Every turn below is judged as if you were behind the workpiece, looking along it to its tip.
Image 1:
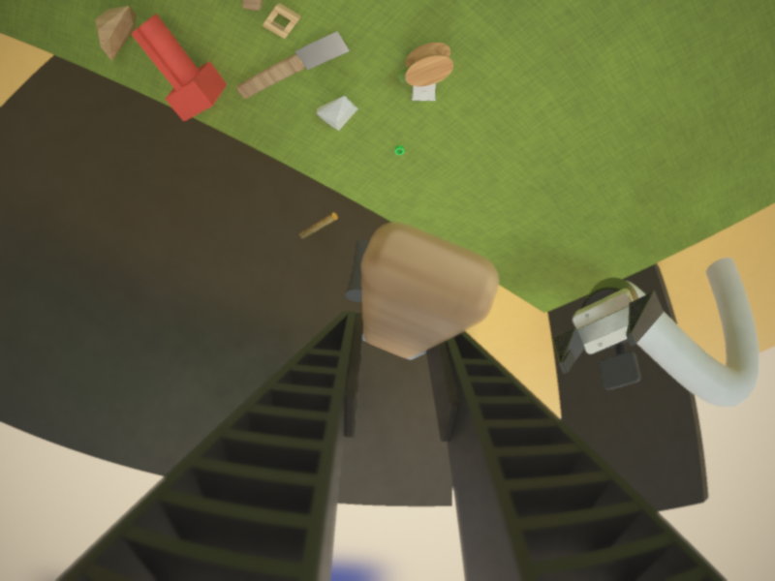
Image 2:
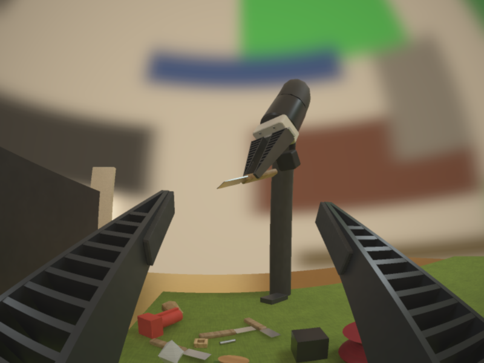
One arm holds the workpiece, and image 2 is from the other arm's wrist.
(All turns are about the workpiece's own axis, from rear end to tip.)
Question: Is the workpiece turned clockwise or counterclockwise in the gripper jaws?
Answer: Clockwise
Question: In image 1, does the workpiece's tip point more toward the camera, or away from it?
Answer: Away
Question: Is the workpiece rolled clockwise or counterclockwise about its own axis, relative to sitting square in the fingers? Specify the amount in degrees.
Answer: 19° clockwise
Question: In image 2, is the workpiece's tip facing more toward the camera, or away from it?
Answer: Toward
